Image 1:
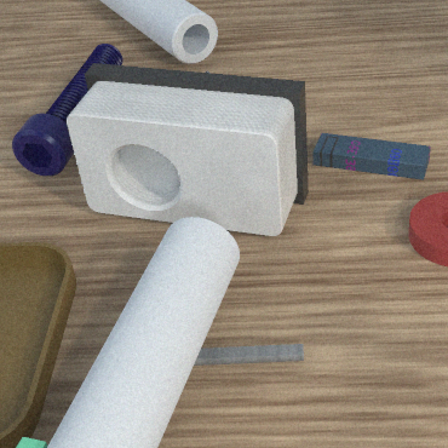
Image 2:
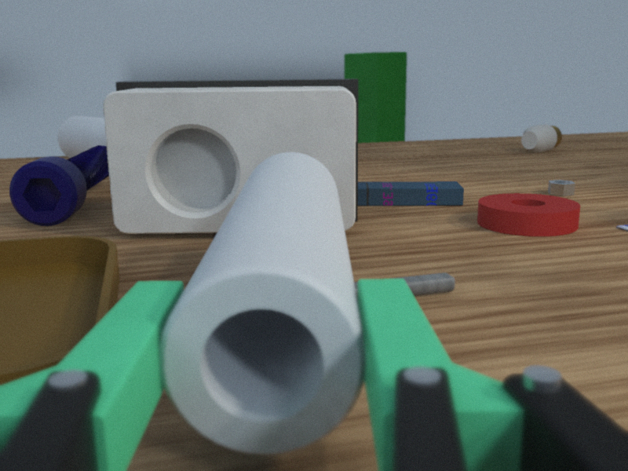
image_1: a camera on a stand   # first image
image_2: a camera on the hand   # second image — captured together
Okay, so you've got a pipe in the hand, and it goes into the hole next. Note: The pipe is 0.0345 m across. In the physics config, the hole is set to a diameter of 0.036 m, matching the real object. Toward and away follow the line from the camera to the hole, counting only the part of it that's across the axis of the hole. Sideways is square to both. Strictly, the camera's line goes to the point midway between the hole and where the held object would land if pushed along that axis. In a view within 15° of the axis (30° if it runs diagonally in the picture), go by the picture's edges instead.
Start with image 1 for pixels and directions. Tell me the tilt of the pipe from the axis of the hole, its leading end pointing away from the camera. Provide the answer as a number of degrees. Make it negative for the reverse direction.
0
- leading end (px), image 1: (202, 247)
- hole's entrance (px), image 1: (143, 178)
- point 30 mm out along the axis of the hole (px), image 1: (119, 217)
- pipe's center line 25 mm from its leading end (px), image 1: (183, 286)
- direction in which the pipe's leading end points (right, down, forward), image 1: [0.28, -0.64, 0.72]
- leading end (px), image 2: (291, 199)
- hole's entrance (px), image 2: (192, 172)
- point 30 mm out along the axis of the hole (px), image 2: (178, 184)
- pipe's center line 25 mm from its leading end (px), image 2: (288, 214)
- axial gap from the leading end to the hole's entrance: 0.037 m
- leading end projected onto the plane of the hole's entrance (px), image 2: (294, 181)
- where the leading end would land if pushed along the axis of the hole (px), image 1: (227, 196)
